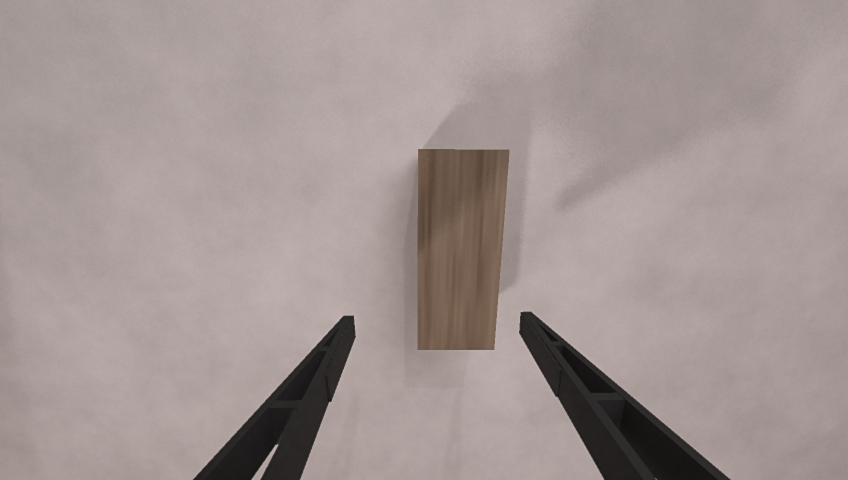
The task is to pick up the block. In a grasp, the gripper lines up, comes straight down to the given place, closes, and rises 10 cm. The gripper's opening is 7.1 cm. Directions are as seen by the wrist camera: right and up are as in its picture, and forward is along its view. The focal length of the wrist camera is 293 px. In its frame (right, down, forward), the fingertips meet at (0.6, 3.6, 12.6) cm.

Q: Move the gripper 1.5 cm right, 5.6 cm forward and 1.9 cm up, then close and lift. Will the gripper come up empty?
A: No

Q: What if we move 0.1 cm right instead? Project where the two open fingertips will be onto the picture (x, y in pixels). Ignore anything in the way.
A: (357, 326) and (521, 322)

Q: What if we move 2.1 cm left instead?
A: (305, 326) and (470, 322)

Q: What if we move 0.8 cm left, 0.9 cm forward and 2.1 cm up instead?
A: (342, 275) and (496, 272)

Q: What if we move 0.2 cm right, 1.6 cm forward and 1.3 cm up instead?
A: (366, 289) and (512, 286)

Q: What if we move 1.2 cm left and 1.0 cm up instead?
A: (327, 302) and (491, 298)

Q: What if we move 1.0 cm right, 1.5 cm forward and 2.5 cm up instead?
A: (383, 264) and (530, 261)

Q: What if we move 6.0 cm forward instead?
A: (377, 298) and (489, 295)
